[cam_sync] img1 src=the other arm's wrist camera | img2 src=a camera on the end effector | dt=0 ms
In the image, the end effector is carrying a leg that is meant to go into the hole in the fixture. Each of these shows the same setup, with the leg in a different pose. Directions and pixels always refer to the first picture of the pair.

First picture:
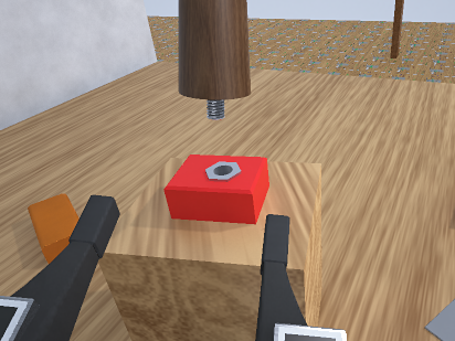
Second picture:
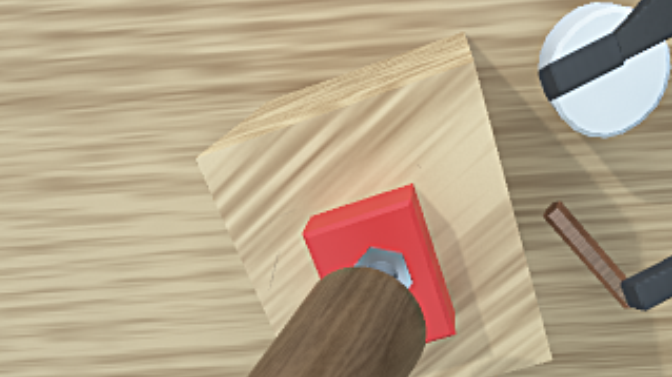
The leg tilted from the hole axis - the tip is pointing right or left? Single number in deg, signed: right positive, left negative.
-8
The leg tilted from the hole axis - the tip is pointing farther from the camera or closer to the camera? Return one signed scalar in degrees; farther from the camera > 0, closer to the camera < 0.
-7
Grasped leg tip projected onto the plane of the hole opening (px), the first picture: [224, 171]

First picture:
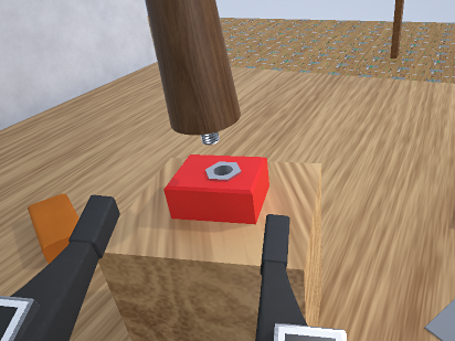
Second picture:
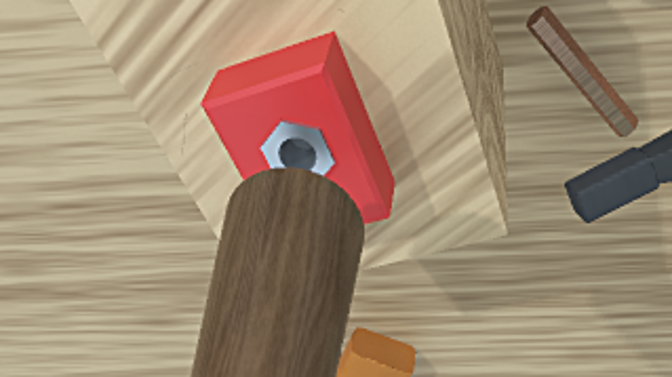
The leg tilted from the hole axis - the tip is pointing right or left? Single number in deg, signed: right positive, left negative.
+2
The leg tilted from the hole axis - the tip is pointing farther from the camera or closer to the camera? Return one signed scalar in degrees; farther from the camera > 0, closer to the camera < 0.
+1
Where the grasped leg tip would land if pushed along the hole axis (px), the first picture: [216, 173]

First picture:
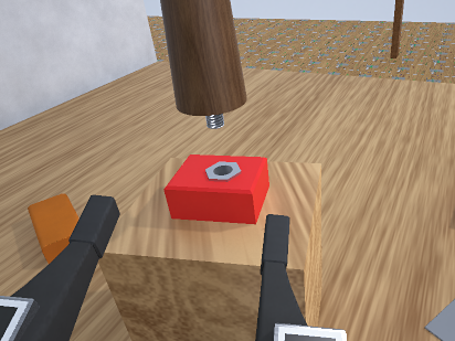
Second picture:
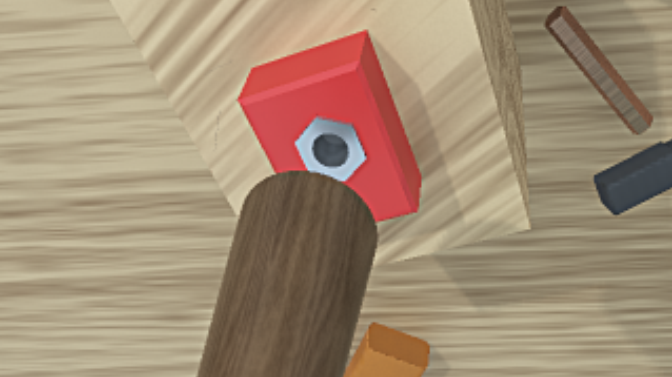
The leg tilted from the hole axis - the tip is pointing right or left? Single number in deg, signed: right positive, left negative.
0
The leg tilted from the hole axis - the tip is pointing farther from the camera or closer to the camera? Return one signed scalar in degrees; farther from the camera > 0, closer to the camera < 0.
0
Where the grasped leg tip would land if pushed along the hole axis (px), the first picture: [223, 170]

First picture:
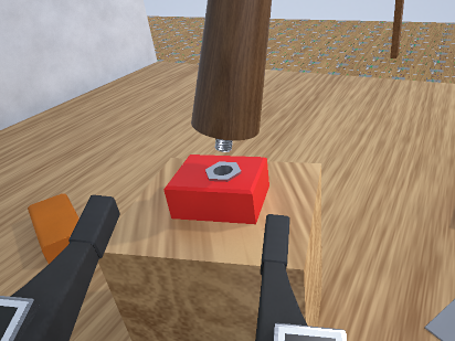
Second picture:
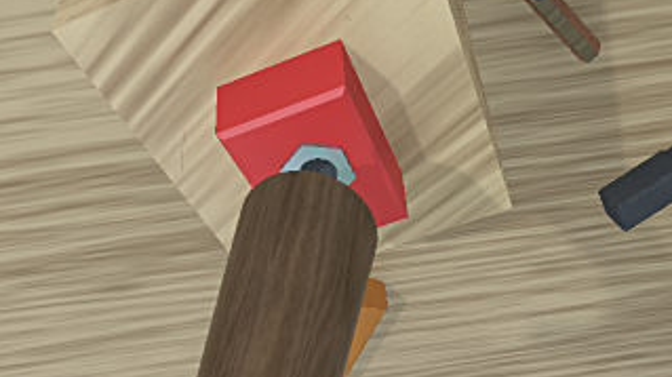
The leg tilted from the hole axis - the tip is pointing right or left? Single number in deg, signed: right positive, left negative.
-14
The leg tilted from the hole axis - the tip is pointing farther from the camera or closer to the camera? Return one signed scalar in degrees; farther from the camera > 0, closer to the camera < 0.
-1
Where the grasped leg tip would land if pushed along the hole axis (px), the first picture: [226, 170]

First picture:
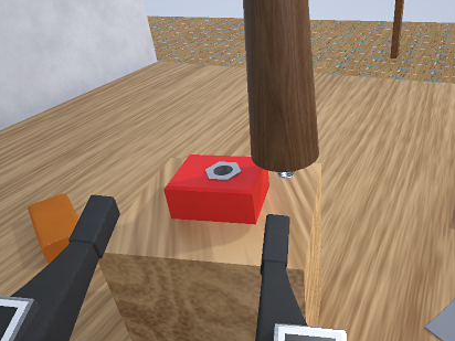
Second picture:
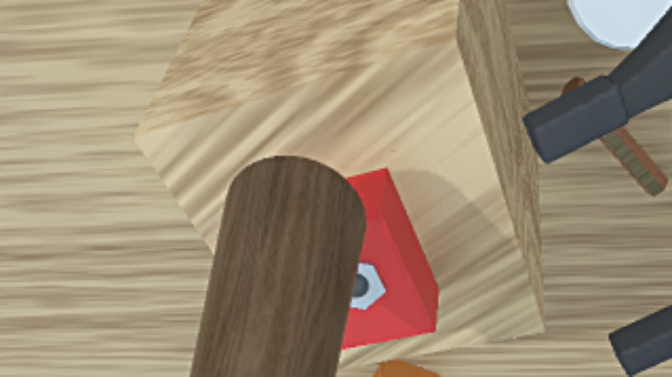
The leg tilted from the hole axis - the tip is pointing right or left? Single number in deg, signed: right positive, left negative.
0
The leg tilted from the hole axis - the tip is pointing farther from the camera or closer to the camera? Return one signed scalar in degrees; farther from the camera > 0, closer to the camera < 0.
+3
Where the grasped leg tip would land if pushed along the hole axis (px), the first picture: [286, 174]
